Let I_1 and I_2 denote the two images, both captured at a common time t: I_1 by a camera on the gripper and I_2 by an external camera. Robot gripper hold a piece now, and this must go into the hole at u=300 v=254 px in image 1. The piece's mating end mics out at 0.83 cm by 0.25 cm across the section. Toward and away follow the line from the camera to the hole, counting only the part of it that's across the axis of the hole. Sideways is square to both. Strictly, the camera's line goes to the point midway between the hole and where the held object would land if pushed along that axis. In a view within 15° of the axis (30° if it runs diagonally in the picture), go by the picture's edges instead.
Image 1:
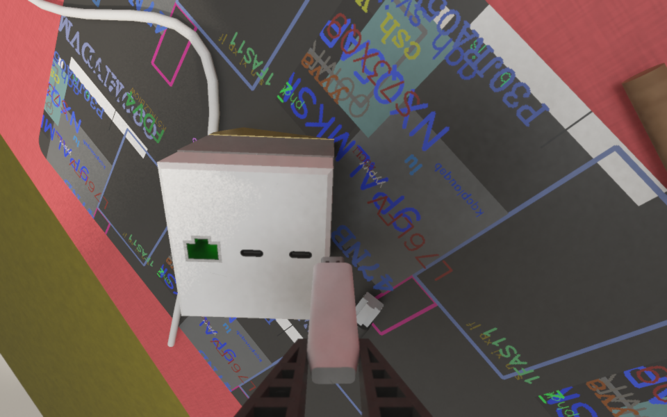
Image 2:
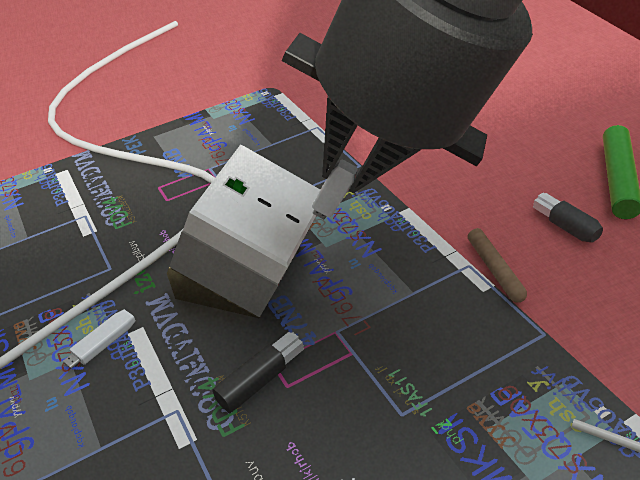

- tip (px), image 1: (332, 259)
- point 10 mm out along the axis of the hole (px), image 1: (298, 268)
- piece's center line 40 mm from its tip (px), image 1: (333, 351)
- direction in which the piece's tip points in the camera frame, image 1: [-0.01, -0.45, 0.89]
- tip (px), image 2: (318, 215)
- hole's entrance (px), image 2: (292, 218)
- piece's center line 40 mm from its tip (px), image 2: (343, 174)
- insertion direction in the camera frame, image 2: [-0.35, 0.57, 0.74]
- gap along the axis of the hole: 9.0 mm
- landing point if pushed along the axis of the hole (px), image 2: (313, 224)
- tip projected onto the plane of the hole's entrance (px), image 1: (332, 247)
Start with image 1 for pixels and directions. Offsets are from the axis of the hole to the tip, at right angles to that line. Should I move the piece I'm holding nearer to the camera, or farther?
I should move it farther.
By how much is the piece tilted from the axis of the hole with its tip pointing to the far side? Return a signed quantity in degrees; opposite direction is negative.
-5
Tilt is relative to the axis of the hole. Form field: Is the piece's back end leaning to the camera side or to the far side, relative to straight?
The back end leans 5° to the far side.
